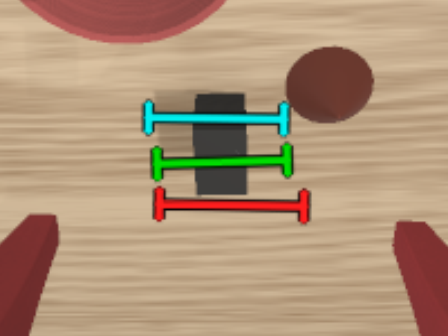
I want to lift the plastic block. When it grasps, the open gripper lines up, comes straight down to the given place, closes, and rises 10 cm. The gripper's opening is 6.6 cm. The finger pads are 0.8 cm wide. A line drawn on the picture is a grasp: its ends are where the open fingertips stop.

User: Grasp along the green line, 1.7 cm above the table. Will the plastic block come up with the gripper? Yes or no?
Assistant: Yes
